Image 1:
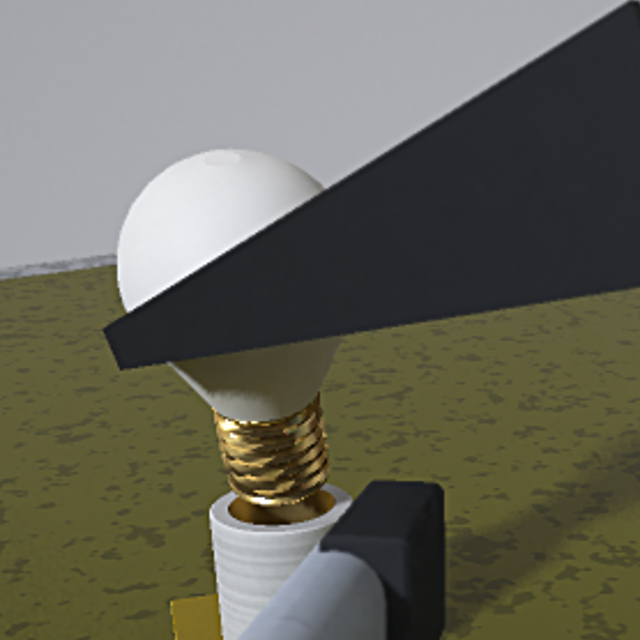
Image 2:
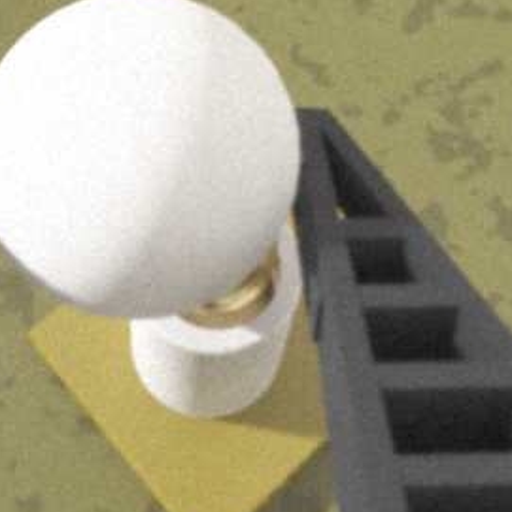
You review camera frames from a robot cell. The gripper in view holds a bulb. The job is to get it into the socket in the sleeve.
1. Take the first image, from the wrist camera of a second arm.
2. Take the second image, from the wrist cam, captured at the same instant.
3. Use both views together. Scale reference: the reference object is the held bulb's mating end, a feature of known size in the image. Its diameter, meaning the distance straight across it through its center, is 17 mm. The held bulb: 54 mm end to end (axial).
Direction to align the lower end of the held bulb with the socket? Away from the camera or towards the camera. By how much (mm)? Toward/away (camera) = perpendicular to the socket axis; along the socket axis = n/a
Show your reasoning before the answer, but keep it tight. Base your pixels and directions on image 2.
Image 2: lower end at [218, 252], socket at [216, 266]
Image 1: lower end at [280, 476], socket at [282, 504]
Let g be the gap along the axis, d the offset away from image 2's camera, and s the offset to the right in image 2
s ≈ 0.0 mm
In image 2 it looks 1.8 mm out along the axis: 0.37 g + 0.93 d = 1.8
In image 1 it looks 4.7 mm out along the axis: 0.93 g + 0.26 d + 0.28 s = 4.7
Solving: g = 5.1 mm, d = -0.1 mm
So: Away, 0.1 mm
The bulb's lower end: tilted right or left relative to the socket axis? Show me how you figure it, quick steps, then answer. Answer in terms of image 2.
Lower end at [218, 252]
50 mm back along its center line: [100, 106]
If it were straight, that would be at [243, 53]
The difference has a component of 133.9 px left
At about 10.29 px/mm, that's 133.9 / 10.29 = 13.0 mm
Its top leans asin(13.0 / 50) = 15° that way, so its lower end points right
So: Right
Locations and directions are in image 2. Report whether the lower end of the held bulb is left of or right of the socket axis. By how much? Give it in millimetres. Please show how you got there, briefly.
Lower end at [218, 252], socket at [216, 266]
Gap along the axis ≈ 5.1 mm
Pushed straight in, it lands at [216, 267]
Its miss has a component of 0.0 px left
Scale that way ≈ 7.36 px/mm
Offset = 0.0 / 7.36 = 0.0 mm
So: 0.0 mm
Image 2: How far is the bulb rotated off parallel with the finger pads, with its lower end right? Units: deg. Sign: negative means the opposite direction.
16
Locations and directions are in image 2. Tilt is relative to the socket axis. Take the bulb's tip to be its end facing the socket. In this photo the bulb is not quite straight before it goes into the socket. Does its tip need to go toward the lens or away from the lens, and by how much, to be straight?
Toward the lens, 8°
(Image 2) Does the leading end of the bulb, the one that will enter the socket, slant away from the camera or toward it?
away
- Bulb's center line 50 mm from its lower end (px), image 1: [227, 189]
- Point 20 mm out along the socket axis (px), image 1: [272, 389]
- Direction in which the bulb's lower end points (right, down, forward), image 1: [0.00, 0.78, 0.63]
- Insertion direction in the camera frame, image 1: [-0.01, 0.93, 0.37]
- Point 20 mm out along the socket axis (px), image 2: [224, 204]
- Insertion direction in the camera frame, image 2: [-0.04, 0.59, 0.81]
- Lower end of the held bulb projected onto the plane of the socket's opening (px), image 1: [282, 504]
